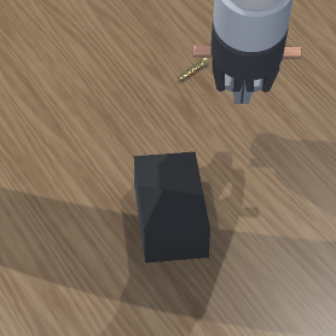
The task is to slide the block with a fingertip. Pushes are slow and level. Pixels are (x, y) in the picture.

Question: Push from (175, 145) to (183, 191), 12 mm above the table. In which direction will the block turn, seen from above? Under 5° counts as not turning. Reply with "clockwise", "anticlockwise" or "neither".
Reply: clockwise
